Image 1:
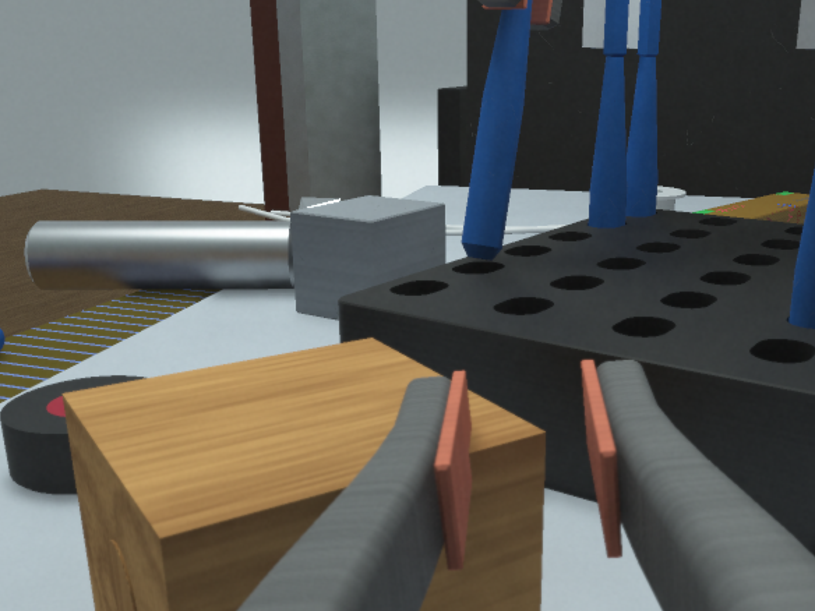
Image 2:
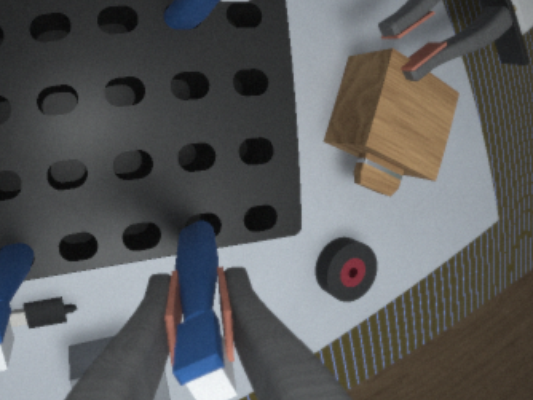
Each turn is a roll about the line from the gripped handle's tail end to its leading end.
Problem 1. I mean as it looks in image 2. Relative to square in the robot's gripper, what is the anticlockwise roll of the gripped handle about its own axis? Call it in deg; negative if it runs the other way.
+22
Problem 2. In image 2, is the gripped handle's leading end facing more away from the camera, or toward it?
away
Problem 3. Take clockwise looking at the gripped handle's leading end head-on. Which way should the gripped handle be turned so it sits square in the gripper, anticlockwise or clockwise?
anticlockwise
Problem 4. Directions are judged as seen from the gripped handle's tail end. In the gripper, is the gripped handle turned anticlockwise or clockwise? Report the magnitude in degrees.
22° anticlockwise
